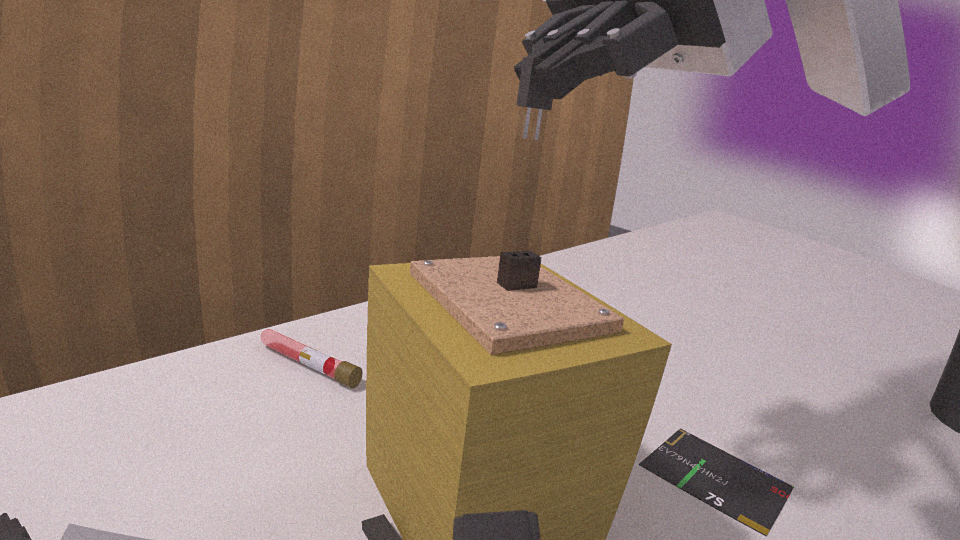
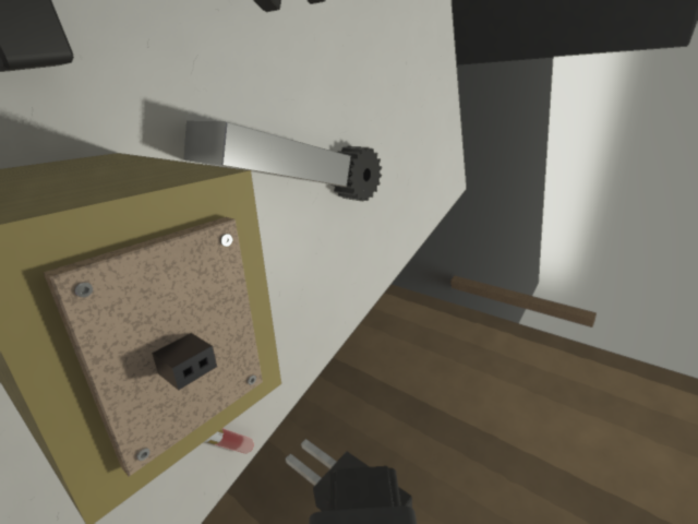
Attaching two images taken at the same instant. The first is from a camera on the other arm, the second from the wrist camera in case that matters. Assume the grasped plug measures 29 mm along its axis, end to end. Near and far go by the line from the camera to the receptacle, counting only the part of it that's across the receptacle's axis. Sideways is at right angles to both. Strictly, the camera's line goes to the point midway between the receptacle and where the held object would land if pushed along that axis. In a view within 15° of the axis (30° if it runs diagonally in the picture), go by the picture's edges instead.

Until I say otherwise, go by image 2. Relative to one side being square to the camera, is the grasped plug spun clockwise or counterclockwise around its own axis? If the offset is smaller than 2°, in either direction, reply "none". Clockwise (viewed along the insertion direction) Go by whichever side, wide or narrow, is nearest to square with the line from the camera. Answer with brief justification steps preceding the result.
Across its tip, its midline runs from (286, 460) to (306, 441)
Square to the camera, that would run from (287, 463) to (304, 438)
So it's rolled about 25° clockwise
So: Clockwise
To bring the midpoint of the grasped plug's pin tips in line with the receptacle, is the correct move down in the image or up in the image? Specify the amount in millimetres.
2.1 mm up
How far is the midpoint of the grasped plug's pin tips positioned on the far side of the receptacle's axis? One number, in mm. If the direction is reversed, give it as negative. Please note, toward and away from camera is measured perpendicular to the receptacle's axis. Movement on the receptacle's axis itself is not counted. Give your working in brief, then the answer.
Image 2: tip at (296, 450), receptacle at (196, 367)
Image 1: tip at (529, 138), receptacle at (521, 254)
Let g be the gap along the axis, d the offset away from image 2's camera, and s the offset downward in image 2
s ≈ 2.1 mm
In image 2 it looks 31.1 mm out along the axis: 0.66 g + 0.75 d - 0.01 s = 31.1
In image 1 it looks 41.7 mm out along the axis: 0.96 g + 0.13 d + 0.26 s = 41.7
Solving: g = 42.3 mm, d = 4.3 mm
So: 4.3
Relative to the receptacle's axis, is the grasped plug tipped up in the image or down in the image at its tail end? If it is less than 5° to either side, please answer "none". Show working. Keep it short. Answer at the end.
Tip at (296, 450)
10 mm back along its center line: (326, 474)
If it were straight, that would be at (327, 473)
The difference has a component of 0.8 px down in the image
At about 4.94 px/mm, that's 0.8 / 4.94 = 0.2 mm
Its tail end leans asin(0.2 / 10) = 1° that way, so its tip points up in the image
So: none
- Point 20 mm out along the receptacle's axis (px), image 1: (528, 202)
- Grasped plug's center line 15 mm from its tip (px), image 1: (535, 97)
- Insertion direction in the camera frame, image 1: [-0.11, 0.94, 0.33]
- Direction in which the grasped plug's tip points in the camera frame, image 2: [-0.76, -0.23, 0.61]
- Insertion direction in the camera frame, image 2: [-0.78, -0.22, 0.59]
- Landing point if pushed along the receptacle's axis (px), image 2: (199, 379)
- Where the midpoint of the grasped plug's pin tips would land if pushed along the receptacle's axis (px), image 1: (514, 250)
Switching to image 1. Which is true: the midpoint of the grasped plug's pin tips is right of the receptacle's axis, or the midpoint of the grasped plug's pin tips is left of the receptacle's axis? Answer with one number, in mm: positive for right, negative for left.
-2.8
